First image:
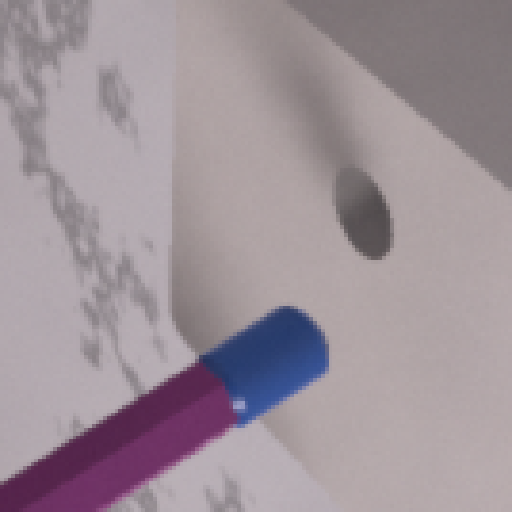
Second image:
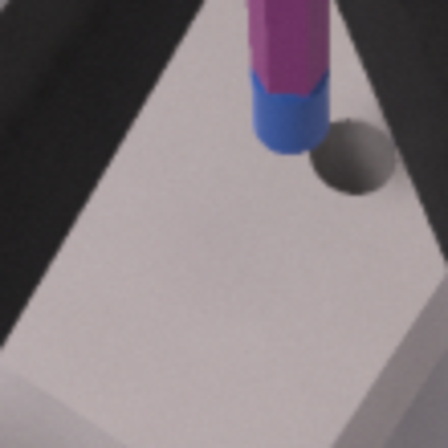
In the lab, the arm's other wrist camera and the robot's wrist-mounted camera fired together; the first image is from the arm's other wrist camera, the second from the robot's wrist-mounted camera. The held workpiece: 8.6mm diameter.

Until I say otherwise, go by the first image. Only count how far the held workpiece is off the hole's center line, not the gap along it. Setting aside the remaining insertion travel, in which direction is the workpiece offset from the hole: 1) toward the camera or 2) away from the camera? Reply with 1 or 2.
1
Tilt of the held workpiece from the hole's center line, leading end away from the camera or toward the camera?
toward
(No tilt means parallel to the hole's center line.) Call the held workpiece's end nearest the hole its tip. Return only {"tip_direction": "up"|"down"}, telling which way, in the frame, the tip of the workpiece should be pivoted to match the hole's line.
{"tip_direction": "down"}
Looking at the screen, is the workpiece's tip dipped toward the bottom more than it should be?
No
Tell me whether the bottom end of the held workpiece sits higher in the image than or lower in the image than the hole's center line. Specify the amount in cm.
lower, 1.0 cm
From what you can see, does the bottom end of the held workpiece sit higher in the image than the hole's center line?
no
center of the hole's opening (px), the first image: [362, 213]
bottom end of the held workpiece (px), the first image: [309, 336]
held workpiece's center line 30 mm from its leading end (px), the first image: [75, 483]
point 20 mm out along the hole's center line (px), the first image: [203, 281]
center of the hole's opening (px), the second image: [353, 156]
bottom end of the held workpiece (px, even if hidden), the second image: [291, 126]
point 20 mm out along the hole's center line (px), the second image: [379, 64]
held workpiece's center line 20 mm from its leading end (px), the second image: [289, 26]
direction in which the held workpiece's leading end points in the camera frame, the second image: [-0.03, 0.65, 0.76]
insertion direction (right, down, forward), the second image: [-0.17, 0.64, 0.75]
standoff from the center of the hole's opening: 1.2 cm
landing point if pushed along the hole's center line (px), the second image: [278, 180]
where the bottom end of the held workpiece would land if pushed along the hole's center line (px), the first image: [402, 295]
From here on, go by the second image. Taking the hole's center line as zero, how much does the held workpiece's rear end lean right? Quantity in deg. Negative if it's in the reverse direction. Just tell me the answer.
-8.0
